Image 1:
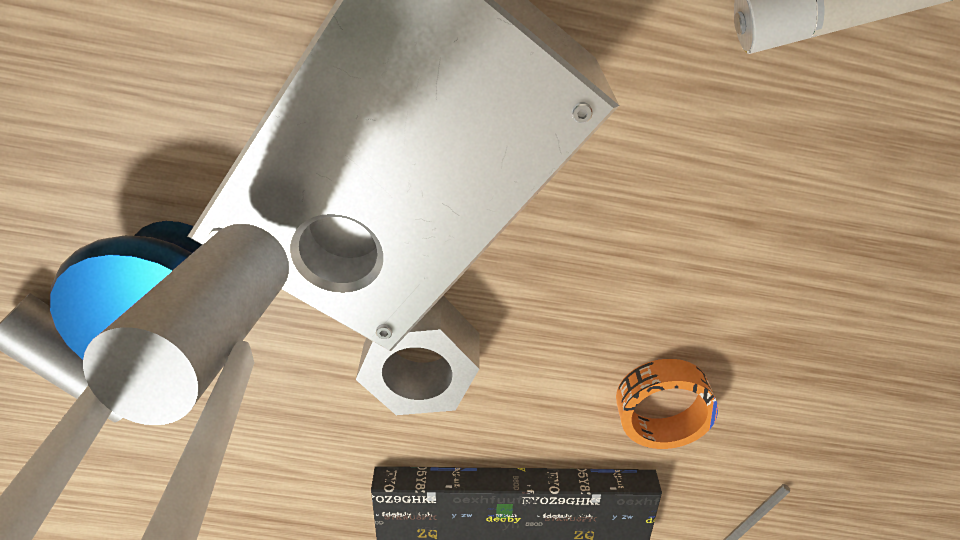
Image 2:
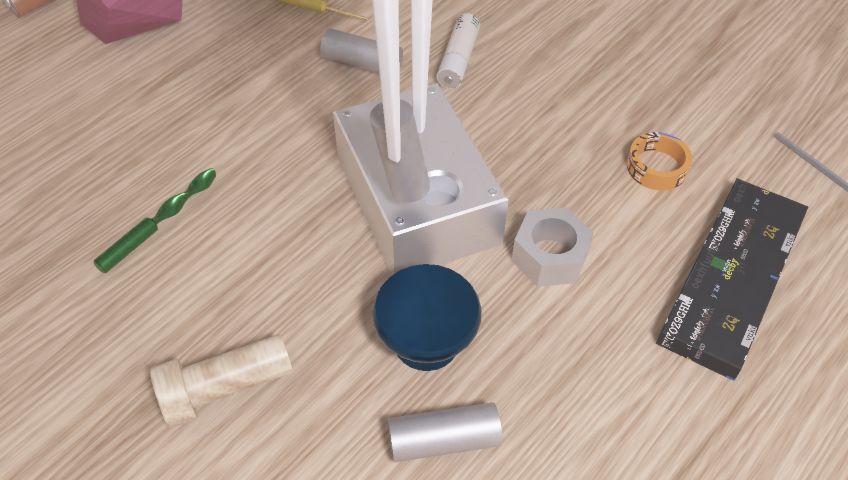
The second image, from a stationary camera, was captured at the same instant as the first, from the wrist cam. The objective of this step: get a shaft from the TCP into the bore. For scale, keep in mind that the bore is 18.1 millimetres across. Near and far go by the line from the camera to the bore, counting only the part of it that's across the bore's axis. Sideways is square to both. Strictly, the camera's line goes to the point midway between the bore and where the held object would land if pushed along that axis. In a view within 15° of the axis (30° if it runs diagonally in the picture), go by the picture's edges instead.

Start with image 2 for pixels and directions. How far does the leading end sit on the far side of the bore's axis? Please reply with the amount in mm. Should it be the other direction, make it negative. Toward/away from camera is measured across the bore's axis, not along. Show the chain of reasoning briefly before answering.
Image 2: leading end at (410, 187), bore at (439, 187)
Image 1: leading end at (248, 262), bore at (336, 254)
Let g be the gap along the axis, d the offset away from image 2's camera, and s the offset to the right in image 2
s ≈ -12.9 mm
In image 2 it looks -0.2 mm out along the axis: 0.65 g + 0.76 d + 0.02 s = -0.2
In image 1 it looks 7.2 mm out along the axis: 0.56 g - 0.64 d + 0.52 s = 7.2
Solving: g = 12.6 mm, d = -10.7 mm
=> -10.7
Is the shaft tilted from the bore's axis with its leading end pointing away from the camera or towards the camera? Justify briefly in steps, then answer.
Leading end at (410, 187)
20 mm back along its center line: (401, 155)
If it were straight, that would be at (409, 155)
The difference has a component of 1.0 px away from the camera
At about 1.77 px/mm, that's 1.0 / 1.77 = 0.6 mm
Its back end leans asin(0.6 / 20) = 2° that way, so its leading end points towards the camera
=> Towards
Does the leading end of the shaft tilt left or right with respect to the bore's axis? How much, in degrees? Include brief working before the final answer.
Leading end at (410, 187)
20 mm back along its center line: (401, 155)
If it were straight, that would be at (409, 155)
The difference has a component of 8.1 px left
At about 2.41 px/mm, that's 8.1 / 2.41 = 3.4 mm
Its back end leans asin(3.4 / 20) = 10° that way, so its leading end points right
=> 10° right
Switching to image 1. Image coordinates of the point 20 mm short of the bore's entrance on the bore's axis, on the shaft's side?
(319, 307)
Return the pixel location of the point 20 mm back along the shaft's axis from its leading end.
(207, 306)
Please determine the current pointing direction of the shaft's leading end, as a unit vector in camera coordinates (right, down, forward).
[0.06, -0.41, 0.91]
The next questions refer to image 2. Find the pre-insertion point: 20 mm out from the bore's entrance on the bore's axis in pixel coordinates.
(440, 157)
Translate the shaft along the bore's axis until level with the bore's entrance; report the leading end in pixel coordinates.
(410, 205)
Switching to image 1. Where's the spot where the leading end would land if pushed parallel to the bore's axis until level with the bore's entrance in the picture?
(264, 232)
